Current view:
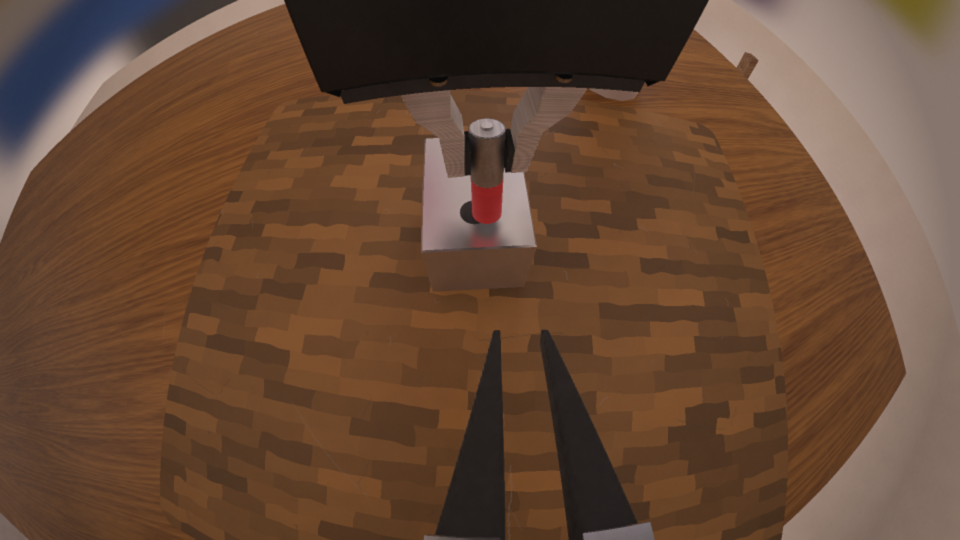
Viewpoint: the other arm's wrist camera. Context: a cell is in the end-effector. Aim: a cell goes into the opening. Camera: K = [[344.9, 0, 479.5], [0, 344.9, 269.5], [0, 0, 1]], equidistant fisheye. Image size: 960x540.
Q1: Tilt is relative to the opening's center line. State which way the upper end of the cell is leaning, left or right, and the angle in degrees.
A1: Left, 1.6 degrees
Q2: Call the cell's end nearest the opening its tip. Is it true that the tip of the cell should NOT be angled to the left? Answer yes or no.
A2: no
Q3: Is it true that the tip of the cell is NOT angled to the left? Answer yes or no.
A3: yes
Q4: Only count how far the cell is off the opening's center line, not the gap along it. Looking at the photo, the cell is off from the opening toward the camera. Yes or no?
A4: Yes
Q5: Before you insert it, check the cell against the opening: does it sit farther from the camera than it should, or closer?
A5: Closer
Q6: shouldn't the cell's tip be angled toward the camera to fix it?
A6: no
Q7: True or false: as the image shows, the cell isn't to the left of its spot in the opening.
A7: True
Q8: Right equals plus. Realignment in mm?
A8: -6.3 mm
